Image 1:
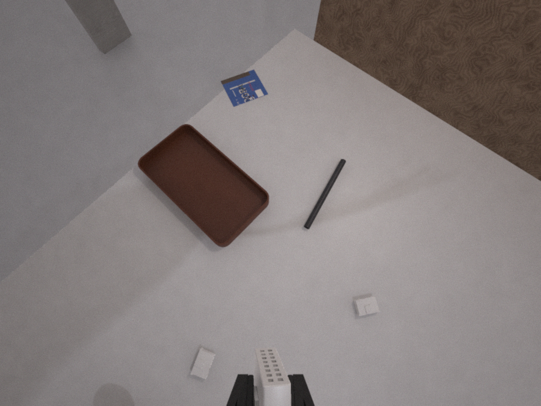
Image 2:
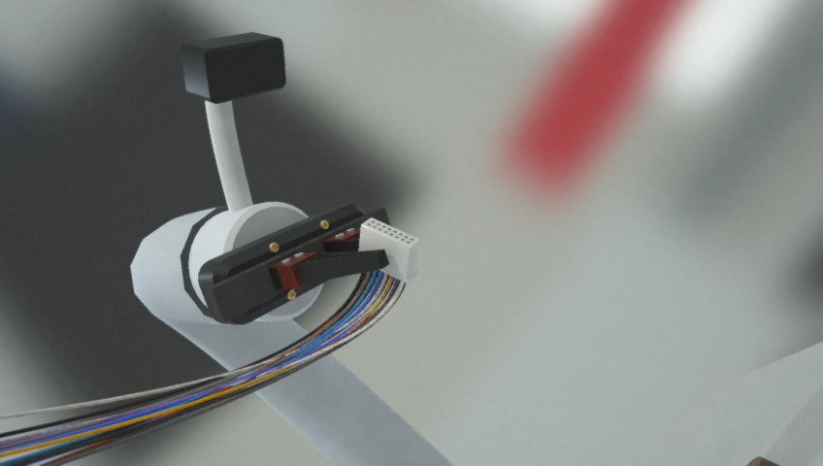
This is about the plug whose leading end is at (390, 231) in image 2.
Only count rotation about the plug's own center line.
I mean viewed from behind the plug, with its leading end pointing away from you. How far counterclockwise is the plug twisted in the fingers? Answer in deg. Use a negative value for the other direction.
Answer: -9
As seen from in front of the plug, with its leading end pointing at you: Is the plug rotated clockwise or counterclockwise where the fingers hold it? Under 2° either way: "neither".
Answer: counterclockwise
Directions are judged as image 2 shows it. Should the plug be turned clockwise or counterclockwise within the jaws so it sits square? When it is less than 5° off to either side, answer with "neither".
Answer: clockwise
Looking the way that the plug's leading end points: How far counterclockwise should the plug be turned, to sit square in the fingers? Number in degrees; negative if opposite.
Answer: 9
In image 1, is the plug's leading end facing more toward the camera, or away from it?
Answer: toward
